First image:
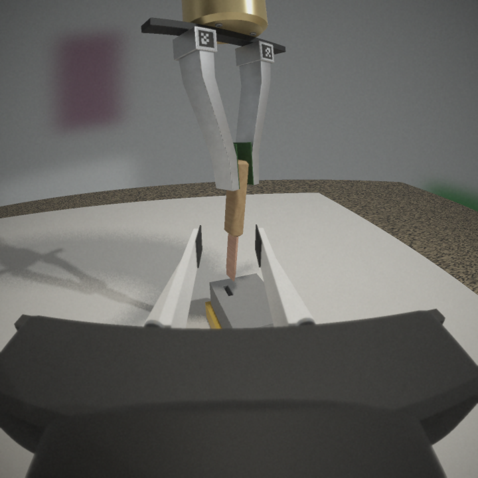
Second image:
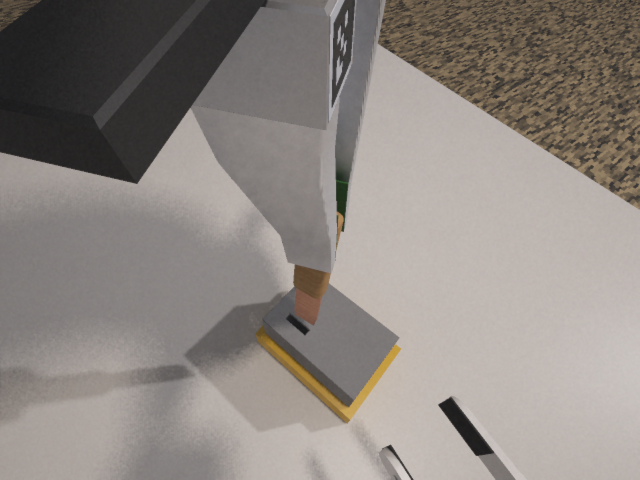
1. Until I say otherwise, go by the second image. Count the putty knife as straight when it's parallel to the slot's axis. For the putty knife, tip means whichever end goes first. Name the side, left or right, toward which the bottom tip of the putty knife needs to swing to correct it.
right
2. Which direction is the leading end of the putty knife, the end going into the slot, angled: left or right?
left
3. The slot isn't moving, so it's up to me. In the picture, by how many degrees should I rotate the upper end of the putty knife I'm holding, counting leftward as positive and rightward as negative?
4°
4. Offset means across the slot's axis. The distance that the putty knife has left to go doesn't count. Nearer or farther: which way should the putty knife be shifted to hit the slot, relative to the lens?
Farther
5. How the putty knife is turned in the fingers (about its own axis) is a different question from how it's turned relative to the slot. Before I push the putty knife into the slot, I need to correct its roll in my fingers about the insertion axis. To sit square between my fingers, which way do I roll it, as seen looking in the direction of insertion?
Counterclockwise
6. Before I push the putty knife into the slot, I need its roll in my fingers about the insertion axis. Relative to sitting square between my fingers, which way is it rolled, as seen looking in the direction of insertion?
Clockwise
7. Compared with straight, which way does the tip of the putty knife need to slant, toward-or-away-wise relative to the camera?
Away from the camera
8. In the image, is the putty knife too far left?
No
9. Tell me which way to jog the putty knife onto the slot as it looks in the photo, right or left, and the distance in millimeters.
Left, 5 millimeters
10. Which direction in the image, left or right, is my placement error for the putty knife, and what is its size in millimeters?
Right, 5 mm
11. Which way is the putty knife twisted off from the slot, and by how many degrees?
Counterclockwise, 9°
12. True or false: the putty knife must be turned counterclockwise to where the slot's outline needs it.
False
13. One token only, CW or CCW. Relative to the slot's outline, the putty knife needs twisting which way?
CW
